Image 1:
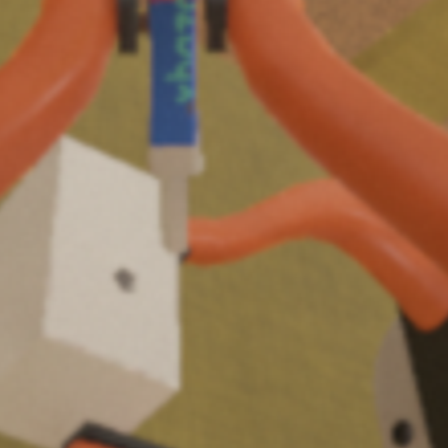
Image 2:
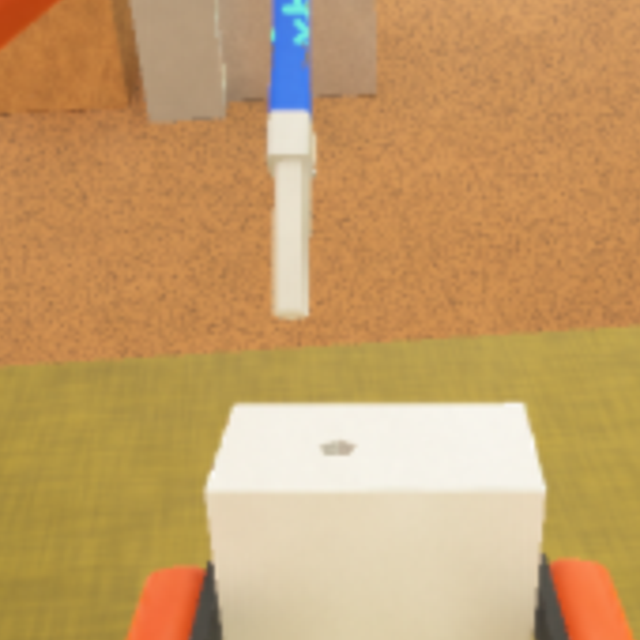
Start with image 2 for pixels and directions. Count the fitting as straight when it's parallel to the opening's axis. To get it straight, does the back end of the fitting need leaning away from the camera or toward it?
Toward the camera
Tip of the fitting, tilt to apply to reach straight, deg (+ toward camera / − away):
-34.6°
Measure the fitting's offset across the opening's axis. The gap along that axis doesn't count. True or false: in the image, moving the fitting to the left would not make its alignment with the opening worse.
False
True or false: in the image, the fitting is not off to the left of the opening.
False
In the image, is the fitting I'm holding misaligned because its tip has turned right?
No
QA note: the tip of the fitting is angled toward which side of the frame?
Left
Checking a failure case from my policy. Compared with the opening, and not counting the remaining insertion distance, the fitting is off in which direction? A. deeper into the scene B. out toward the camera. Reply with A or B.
A
